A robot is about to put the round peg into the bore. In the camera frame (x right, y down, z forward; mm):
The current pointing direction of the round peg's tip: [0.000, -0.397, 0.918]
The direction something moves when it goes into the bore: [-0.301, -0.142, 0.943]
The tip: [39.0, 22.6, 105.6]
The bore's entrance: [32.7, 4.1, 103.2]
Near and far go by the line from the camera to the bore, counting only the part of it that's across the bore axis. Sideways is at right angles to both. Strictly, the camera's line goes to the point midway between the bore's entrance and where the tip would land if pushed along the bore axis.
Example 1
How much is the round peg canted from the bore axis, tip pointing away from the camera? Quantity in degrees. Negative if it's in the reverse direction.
10
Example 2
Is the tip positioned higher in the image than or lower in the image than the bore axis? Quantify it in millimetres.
lower, 15 mm
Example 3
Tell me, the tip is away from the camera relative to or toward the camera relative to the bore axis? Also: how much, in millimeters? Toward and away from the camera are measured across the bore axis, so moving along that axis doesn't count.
away, 13 mm
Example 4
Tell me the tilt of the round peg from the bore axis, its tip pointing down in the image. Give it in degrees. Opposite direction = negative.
-21
